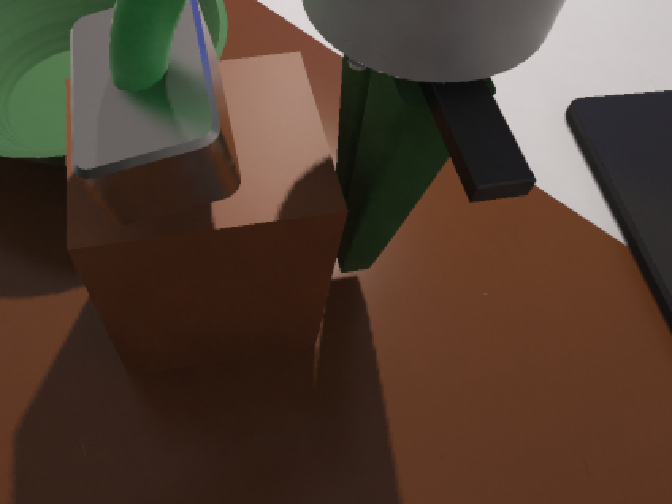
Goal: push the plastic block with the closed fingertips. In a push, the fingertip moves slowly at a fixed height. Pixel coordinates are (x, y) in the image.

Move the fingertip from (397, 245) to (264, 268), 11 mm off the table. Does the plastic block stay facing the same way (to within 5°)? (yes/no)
yes
